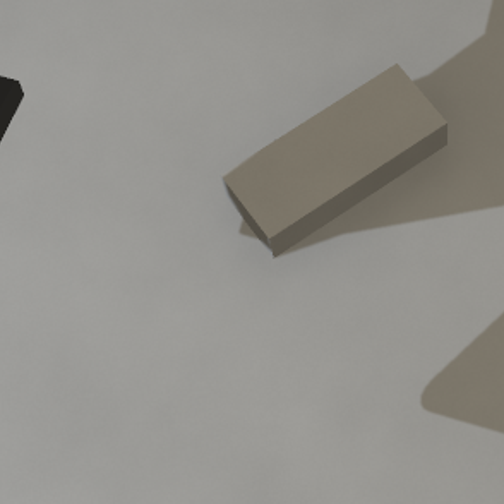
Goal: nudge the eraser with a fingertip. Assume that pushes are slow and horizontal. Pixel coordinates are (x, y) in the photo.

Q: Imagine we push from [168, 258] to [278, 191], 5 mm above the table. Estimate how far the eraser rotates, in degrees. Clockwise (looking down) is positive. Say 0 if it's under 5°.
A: 0
